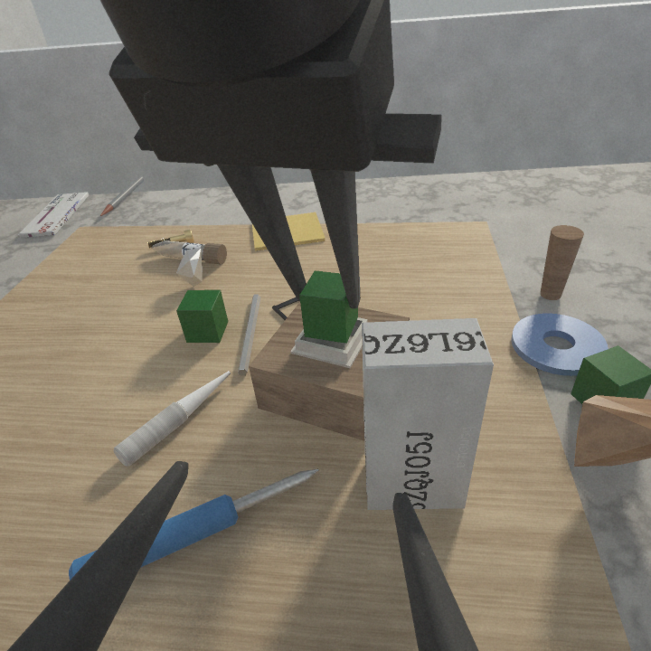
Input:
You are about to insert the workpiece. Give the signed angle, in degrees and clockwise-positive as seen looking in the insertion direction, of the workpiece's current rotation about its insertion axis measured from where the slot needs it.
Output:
-6°

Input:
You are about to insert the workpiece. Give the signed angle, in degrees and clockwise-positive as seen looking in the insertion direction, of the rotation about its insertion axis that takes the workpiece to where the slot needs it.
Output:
+6°

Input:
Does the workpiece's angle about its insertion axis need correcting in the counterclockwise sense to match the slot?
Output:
No.
